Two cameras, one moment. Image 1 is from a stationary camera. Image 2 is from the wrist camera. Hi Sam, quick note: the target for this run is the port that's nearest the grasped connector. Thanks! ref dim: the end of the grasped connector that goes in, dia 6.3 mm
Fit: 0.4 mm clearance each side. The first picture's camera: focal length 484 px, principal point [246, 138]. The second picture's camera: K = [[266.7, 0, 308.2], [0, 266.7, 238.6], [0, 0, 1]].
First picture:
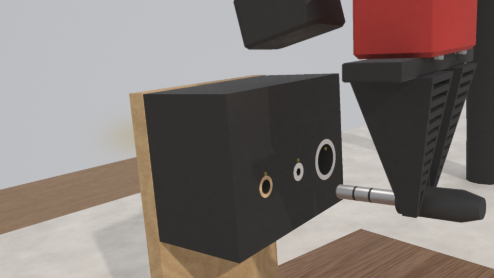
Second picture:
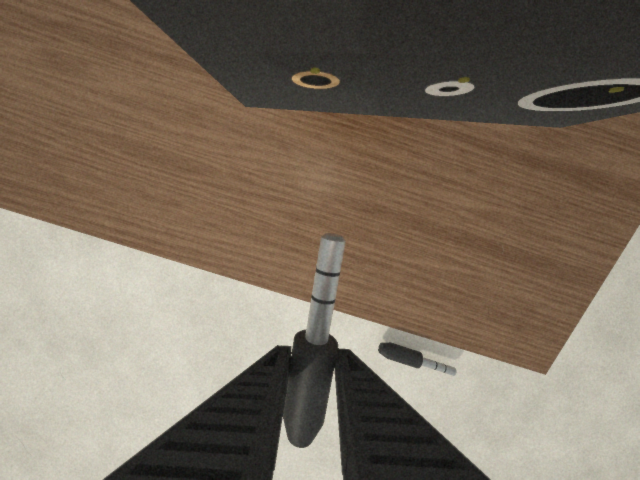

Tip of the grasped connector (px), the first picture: [338, 191]
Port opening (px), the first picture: [266, 186]
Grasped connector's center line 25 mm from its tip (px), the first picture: [390, 197]
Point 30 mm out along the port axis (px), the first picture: [320, 194]
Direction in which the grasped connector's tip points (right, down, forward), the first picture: [-0.73, -0.03, 0.68]
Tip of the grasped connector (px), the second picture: [334, 235]
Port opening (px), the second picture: [315, 80]
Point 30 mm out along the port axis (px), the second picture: [306, 213]
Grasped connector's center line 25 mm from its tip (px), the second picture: [318, 324]
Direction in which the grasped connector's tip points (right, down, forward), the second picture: [0.15, -0.97, -0.20]
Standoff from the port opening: 34.9 mm
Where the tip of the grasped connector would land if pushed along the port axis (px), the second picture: [348, 82]
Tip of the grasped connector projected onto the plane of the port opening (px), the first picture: [274, 182]
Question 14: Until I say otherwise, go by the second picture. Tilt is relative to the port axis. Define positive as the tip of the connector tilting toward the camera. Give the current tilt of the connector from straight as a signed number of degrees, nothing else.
-2
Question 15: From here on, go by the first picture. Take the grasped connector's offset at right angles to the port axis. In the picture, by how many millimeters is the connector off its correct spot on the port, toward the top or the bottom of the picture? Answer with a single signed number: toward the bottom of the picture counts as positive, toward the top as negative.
-2.6 mm
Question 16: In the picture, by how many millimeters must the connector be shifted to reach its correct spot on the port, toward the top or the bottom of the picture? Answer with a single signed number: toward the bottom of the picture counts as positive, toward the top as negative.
+2.6 mm
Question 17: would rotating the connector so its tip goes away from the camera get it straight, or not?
no
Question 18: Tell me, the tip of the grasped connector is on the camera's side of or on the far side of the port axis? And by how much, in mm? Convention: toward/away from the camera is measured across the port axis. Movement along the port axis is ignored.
6.8 mm to the far side
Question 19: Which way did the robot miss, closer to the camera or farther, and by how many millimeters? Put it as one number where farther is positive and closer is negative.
+6.8 mm
